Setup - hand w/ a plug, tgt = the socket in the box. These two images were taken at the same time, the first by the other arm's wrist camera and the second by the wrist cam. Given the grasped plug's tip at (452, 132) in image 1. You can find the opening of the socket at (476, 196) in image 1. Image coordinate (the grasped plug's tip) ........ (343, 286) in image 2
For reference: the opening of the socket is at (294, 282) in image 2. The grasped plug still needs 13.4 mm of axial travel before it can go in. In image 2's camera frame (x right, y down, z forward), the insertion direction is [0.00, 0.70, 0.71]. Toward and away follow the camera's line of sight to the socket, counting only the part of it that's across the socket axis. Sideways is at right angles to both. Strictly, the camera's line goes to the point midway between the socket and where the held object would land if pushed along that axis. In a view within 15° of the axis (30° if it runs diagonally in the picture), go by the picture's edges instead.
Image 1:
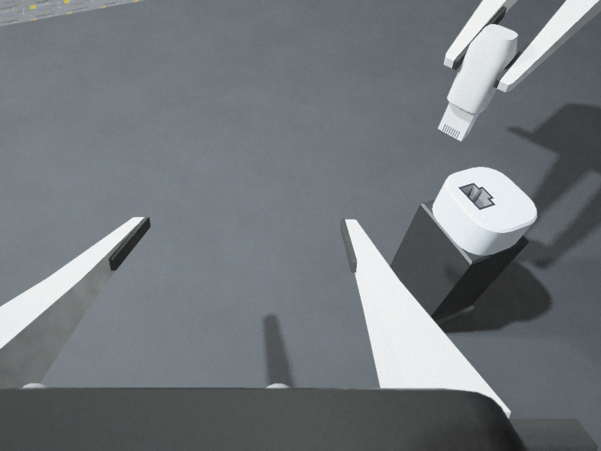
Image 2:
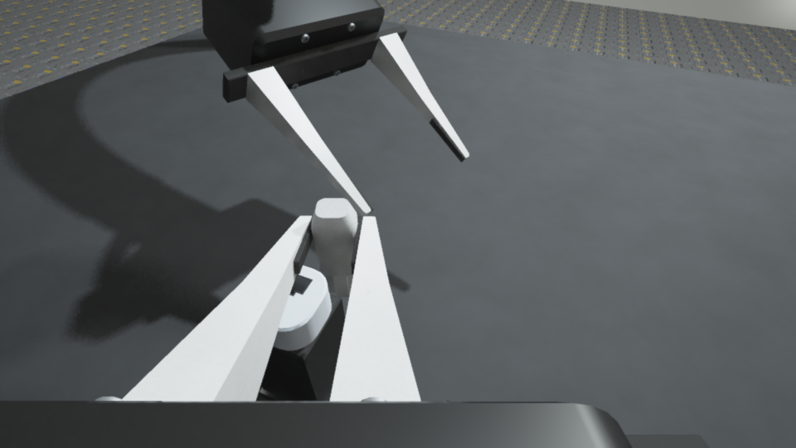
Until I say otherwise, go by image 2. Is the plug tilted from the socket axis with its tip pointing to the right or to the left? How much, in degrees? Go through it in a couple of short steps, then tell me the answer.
Tip at (343, 286)
30 mm back along its center line: (336, 236)
If it were straight, that would be at (336, 236)
The difference has a component of 0.0 px to the left
At about 2.82 px/mm, that's 0.0 / 2.82 = 0.0 mm
Its rear end leans asin(0.0 / 30) = 0° that way
Answer: 0°
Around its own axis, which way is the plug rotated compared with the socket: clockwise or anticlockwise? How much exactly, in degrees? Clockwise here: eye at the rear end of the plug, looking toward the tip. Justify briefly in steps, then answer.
Across its tip, its midline runs from (329, 286) to (358, 286)
Matched to the socket, that would run from (331, 282) to (356, 290)
So it's rolled about 23° anticlockwise
Answer: Anticlockwise, 23°
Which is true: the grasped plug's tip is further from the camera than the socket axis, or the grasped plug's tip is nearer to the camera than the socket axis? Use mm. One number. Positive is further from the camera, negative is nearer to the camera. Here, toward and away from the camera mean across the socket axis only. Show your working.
Image 2: tip at (343, 286), socket at (294, 282)
Image 1: tip at (452, 132), socket at (476, 196)
Let g be the gap along the axis, d the offset away from image 2's camera, and s the offset to the right in image 2
s ≈ 19.9 mm
In image 2 it looks -7.4 mm out along the axis: 0.63 g + 0.78 d - 0.06 s = -7.4
In image 1 it looks 19.6 mm out along the axis: 0.79 g - 0.61 d - 0.12 s = 19.6
Solving: g = 13.4 mm, d = -18.7 mm
Answer: -18.7
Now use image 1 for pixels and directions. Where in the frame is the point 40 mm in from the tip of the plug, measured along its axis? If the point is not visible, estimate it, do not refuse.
(495, 43)
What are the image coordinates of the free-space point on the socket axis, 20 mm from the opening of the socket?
(499, 160)
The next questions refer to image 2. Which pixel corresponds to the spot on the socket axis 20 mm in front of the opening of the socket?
(286, 253)
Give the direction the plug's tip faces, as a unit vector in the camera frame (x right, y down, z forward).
[0.00, 0.70, 0.71]
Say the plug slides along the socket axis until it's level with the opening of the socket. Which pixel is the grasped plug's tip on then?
(346, 305)
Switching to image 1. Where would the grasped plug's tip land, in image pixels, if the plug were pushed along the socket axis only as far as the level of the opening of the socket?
(441, 155)
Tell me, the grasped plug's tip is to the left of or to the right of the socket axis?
Left
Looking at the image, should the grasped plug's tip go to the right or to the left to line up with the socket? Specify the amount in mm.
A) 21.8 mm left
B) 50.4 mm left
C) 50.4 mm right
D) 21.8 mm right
D
